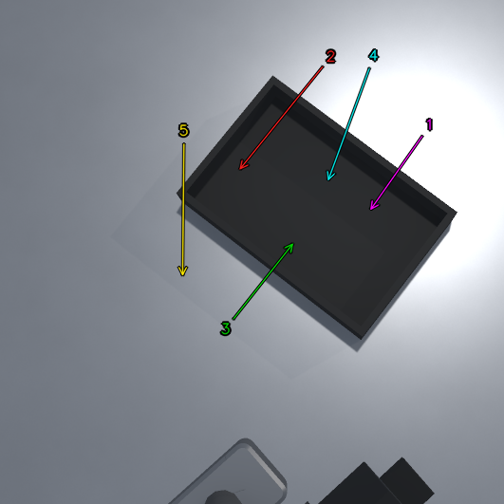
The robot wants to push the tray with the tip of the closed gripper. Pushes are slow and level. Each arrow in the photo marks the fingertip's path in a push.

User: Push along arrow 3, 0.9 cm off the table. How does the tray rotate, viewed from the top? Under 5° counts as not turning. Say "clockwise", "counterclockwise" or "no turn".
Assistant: no turn
